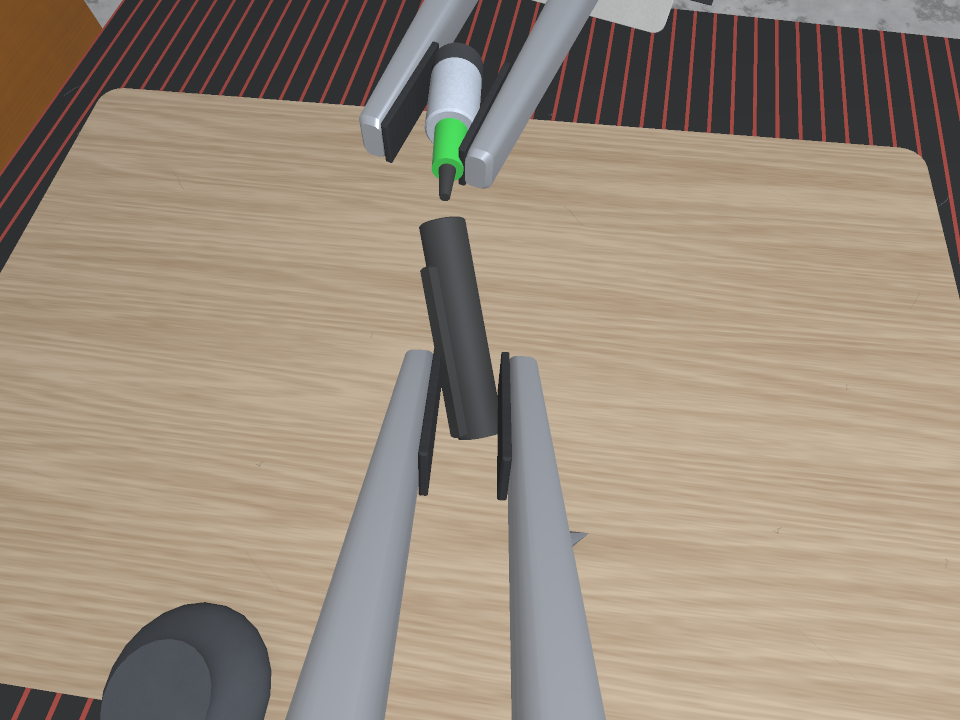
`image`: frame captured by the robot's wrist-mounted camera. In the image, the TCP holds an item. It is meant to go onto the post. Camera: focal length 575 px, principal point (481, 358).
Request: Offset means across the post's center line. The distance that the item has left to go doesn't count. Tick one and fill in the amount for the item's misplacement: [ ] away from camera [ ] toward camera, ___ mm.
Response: Away from camera, 0.7 mm
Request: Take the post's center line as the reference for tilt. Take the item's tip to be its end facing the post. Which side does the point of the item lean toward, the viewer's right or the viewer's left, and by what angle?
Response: The viewer's left, 16°
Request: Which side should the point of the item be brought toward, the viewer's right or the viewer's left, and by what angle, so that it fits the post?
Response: The viewer's right, 16°
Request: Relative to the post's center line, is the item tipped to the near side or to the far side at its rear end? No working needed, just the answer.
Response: Far side
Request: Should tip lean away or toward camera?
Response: away
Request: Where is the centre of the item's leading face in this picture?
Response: (442, 222)
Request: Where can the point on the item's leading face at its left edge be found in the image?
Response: (418, 226)
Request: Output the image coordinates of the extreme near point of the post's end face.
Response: (445, 193)
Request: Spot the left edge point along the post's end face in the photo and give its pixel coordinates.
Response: (439, 196)
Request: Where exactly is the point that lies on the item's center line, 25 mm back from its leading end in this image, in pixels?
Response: (460, 322)
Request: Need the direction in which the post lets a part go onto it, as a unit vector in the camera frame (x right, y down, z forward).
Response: [0.05, -0.90, 0.44]
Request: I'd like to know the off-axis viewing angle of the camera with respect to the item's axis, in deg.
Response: 78
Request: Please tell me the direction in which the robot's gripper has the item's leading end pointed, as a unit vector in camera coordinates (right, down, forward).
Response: [-0.18, -0.98, -0.03]
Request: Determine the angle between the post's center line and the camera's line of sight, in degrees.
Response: 49
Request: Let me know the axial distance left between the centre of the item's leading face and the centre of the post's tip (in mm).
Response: 7.4
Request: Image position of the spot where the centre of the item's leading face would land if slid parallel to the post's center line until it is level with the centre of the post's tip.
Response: (444, 199)
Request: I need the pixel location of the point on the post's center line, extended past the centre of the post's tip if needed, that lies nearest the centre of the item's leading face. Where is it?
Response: (442, 220)
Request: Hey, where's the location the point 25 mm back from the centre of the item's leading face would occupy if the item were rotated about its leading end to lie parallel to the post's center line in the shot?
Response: (433, 309)
